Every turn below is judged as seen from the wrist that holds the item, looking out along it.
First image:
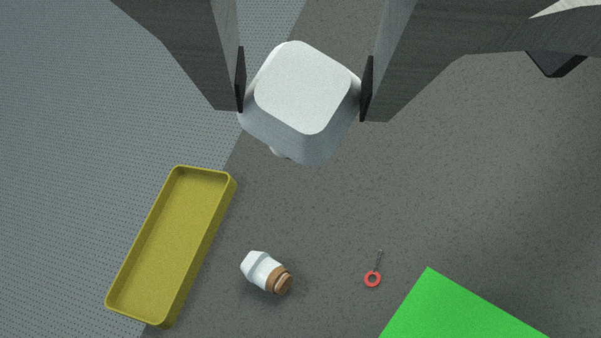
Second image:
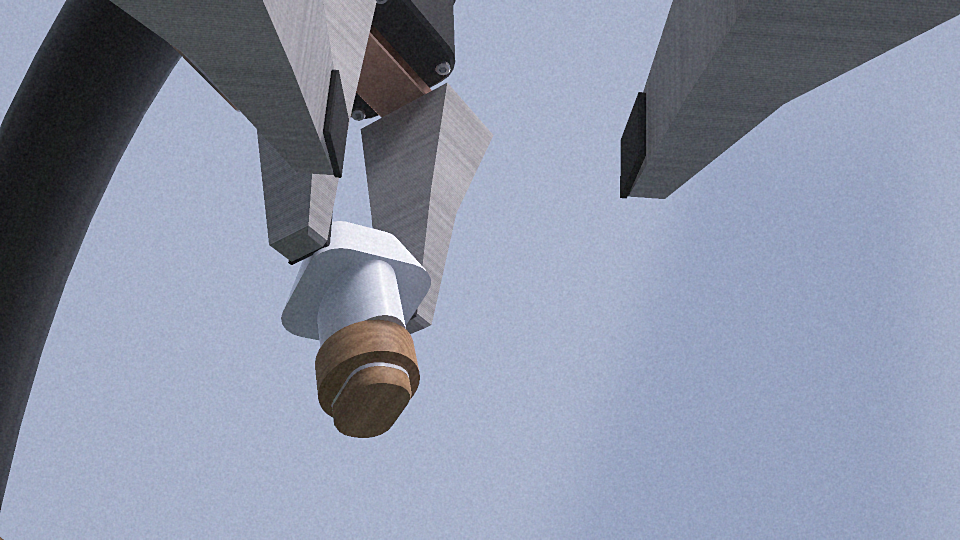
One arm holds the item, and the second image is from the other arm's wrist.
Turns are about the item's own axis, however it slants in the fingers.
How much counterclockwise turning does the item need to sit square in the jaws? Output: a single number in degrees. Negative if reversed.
27.6

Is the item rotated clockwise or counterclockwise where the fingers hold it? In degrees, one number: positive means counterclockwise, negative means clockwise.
-27.6
